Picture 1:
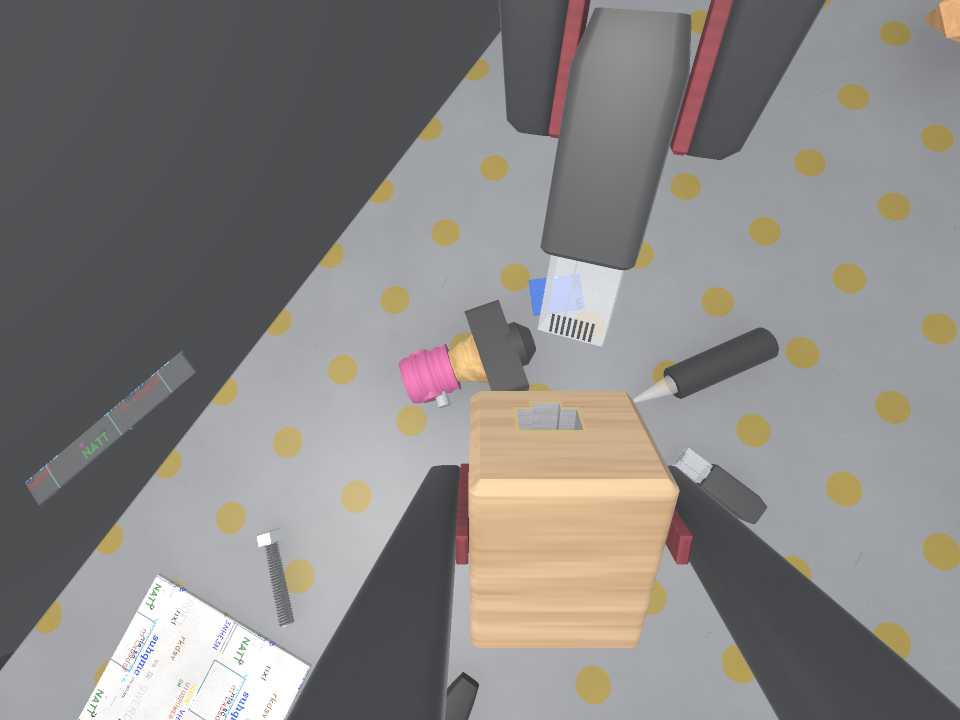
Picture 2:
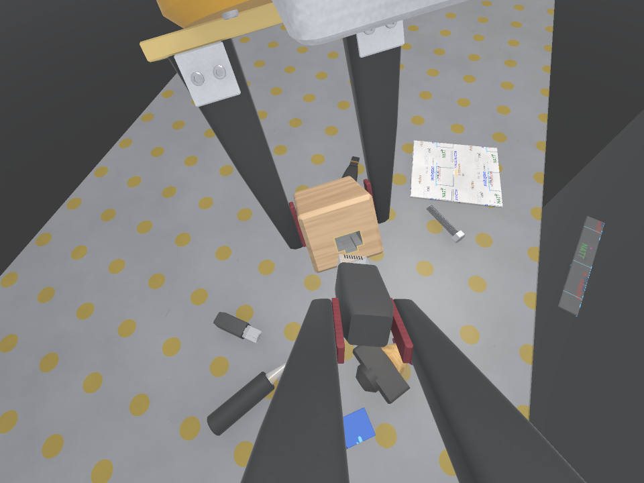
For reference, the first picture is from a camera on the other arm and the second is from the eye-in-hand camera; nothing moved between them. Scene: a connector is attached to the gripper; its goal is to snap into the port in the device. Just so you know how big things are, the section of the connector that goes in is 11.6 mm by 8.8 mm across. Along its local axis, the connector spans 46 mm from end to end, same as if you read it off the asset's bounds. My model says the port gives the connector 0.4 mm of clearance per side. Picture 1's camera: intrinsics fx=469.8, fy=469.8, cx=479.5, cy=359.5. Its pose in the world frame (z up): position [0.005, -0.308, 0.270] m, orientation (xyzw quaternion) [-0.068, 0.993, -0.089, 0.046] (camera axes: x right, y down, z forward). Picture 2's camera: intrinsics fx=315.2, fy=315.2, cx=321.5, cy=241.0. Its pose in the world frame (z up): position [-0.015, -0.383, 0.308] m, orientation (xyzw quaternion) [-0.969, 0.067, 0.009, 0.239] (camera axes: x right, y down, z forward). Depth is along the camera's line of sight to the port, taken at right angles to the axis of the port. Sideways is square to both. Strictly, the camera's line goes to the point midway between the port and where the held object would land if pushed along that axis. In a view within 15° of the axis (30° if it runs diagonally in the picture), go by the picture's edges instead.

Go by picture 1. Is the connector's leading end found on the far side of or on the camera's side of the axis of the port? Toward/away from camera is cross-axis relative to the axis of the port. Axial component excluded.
far side
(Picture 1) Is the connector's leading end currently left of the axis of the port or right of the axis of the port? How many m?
right, 0.0029 m
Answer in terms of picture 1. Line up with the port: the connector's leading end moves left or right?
left
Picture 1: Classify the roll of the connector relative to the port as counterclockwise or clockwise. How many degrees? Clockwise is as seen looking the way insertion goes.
clockwise, 22°
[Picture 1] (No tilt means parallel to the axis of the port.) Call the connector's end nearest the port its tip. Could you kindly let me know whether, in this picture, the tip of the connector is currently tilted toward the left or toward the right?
The tip is tilted toward the left.
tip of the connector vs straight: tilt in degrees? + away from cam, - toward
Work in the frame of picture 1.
+2°
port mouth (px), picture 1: [548, 419]
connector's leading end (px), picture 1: [572, 331]
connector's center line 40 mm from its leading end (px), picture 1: [631, 74]
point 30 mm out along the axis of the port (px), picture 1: [561, 273]
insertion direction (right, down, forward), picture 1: [0.00, 0.88, 0.47]
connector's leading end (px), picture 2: [351, 262]
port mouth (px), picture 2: [348, 241]
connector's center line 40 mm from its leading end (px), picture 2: [366, 317]
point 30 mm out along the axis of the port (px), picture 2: [365, 271]
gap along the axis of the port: 0.0188 m
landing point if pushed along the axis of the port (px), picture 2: [342, 244]
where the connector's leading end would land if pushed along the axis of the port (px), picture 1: [564, 416]
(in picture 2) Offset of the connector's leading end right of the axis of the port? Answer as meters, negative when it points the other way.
-0.0032
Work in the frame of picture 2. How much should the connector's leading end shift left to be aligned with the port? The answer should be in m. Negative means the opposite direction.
-0.0032
